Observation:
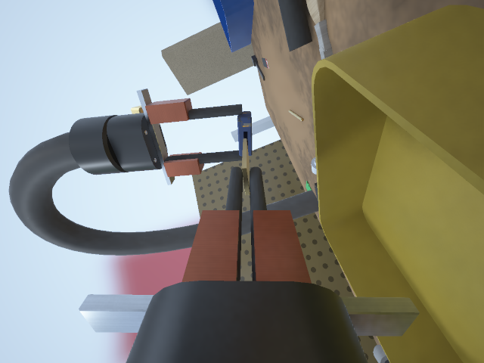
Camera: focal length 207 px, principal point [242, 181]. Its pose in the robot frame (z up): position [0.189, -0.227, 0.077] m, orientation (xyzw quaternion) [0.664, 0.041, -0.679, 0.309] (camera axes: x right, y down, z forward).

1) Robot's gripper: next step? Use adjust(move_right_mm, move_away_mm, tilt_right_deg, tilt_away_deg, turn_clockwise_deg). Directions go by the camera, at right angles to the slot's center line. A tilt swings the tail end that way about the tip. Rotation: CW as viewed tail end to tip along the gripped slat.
adjust(-0.3, 0.1, 0, 0, 5)
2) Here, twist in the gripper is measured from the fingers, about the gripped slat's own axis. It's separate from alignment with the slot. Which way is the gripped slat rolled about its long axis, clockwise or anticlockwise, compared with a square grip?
anticlockwise
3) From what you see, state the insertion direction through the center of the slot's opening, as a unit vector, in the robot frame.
[-1.00, 0.00, -0.10]
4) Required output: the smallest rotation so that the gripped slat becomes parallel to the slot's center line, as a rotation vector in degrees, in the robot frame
[0, 0, 0]
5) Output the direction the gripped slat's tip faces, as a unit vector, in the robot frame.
[-0.99, 0.00, -0.10]
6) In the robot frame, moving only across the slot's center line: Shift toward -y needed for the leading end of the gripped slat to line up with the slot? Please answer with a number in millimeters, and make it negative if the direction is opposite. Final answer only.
0.0
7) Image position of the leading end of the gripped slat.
[246, 149]
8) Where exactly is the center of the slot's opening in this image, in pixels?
[245, 142]
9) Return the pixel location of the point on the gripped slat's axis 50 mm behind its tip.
[246, 171]
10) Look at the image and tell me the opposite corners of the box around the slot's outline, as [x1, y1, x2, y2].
[243, 131, 248, 152]
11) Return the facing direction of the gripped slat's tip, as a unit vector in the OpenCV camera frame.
[0.02, -0.51, 0.86]
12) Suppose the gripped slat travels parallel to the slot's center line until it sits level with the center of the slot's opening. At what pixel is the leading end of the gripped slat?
[246, 142]
